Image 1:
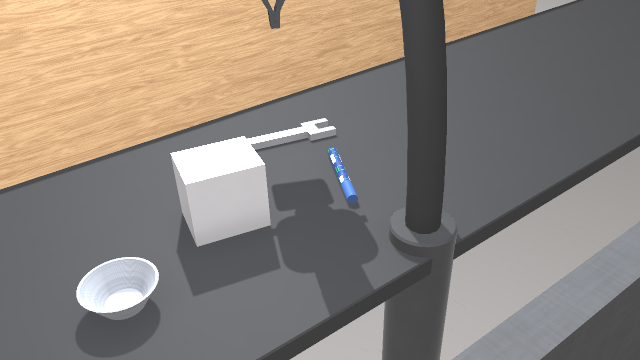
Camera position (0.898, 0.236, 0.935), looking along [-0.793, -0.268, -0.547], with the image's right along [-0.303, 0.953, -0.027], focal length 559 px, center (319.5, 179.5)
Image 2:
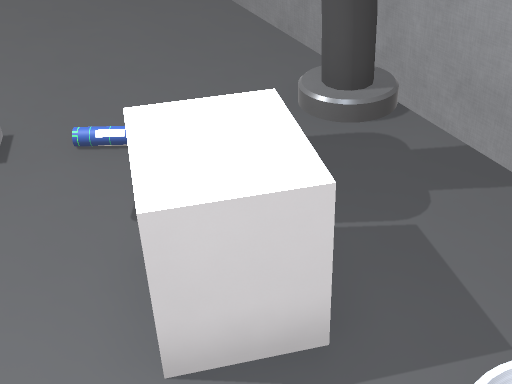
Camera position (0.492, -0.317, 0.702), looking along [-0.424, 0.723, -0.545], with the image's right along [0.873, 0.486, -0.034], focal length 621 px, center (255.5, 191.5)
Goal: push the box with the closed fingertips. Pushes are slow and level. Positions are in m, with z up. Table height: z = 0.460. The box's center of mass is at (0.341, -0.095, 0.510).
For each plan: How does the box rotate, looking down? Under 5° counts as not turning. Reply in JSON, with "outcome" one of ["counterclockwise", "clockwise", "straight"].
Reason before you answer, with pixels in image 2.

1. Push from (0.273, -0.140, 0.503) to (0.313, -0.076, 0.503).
Center of mass: (223, 223)
Path: (71, 244) to (199, 202)
Looking along the push, its line passes 0.034 m left of the center of mass.
Pushing on the left turns it clockwise.
Answer: {"outcome": "clockwise"}
